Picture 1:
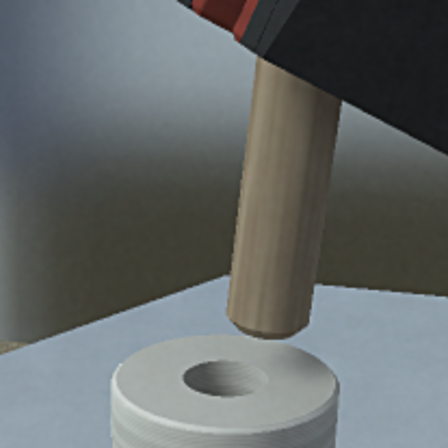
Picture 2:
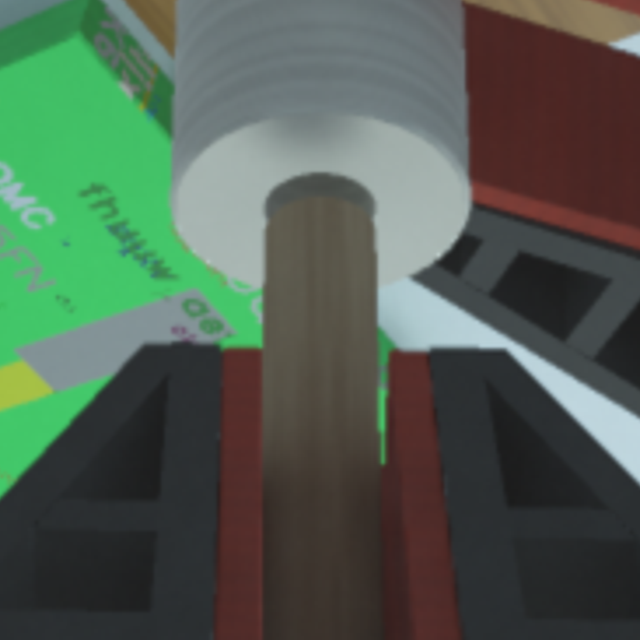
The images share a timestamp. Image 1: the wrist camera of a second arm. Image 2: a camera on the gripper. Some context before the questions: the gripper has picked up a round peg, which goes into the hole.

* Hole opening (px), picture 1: [225, 378]
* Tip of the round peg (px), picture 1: [266, 328]
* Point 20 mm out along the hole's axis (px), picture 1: [233, 146]
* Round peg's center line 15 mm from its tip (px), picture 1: [289, 152]
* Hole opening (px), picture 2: [319, 209]
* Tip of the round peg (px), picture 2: [320, 223]
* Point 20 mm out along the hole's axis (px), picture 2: [320, 464]
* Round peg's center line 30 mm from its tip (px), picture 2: [320, 611]
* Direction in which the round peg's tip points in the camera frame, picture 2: [0.03, -0.81, 0.59]
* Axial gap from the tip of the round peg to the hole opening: 4 mm
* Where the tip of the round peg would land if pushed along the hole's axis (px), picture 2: [320, 173]
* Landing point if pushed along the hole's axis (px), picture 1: [263, 372]
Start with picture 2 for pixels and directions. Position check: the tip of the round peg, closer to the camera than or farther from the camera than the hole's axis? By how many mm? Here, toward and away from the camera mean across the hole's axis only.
Closer, 4 mm
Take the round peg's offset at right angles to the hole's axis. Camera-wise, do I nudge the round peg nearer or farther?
farther
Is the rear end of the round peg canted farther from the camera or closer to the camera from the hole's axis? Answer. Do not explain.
Closer
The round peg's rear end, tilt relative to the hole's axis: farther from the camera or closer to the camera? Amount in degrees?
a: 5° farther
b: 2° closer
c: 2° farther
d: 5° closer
d
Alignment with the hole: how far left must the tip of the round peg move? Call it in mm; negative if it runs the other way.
0
